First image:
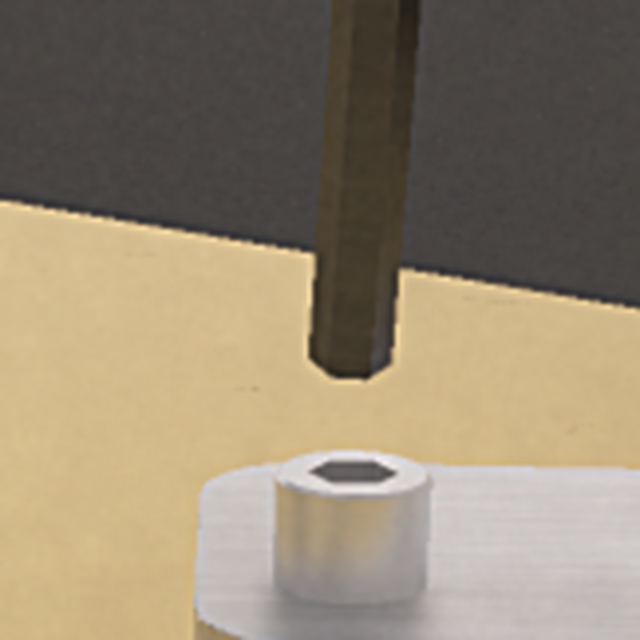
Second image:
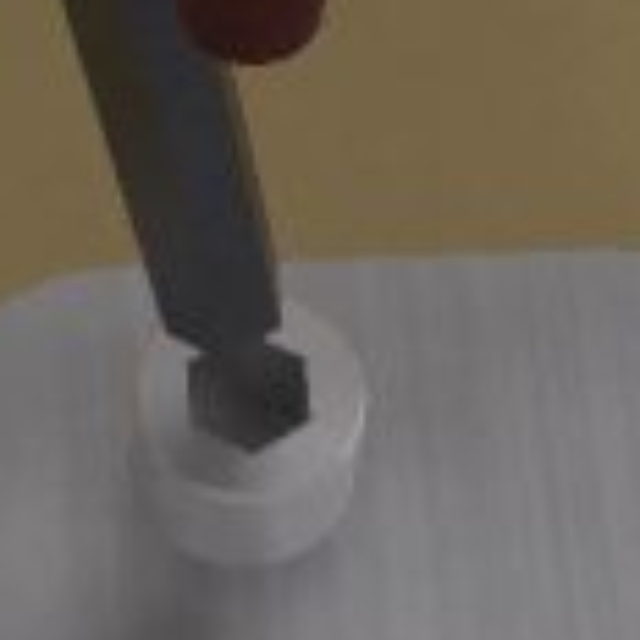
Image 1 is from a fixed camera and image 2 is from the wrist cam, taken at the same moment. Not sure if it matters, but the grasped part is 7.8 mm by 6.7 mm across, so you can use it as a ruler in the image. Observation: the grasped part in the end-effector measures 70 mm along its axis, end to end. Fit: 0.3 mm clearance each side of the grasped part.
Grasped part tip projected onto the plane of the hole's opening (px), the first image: (346, 478)
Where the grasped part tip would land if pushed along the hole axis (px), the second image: (216, 381)
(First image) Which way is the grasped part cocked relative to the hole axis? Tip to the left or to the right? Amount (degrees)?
Left, 2 deg
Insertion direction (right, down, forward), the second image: [0.02, 0.55, 0.83]
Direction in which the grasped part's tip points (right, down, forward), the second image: [0.17, 0.51, 0.84]
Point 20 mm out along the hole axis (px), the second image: (264, 239)
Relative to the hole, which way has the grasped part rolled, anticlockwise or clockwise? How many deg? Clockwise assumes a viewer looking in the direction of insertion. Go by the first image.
Clockwise, 3 deg
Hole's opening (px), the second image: (248, 391)
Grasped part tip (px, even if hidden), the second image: (223, 303)
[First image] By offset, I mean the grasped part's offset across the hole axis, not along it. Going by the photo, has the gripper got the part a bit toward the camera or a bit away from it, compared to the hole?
A bit toward the camera, 1.9 mm.
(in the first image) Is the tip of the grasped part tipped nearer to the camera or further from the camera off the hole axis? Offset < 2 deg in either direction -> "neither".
Further
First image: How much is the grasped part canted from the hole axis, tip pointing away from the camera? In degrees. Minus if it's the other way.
9
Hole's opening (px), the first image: (353, 472)
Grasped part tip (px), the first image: (349, 366)
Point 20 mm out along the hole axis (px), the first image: (361, 260)
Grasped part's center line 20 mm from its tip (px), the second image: (181, 150)
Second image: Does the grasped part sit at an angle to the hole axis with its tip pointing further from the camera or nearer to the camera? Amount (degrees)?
Further, 3 deg
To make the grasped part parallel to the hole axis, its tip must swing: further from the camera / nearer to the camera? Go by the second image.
Nearer
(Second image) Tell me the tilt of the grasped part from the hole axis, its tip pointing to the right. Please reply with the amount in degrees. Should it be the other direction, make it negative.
8
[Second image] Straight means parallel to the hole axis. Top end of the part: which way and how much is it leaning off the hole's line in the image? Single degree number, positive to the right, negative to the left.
-8°
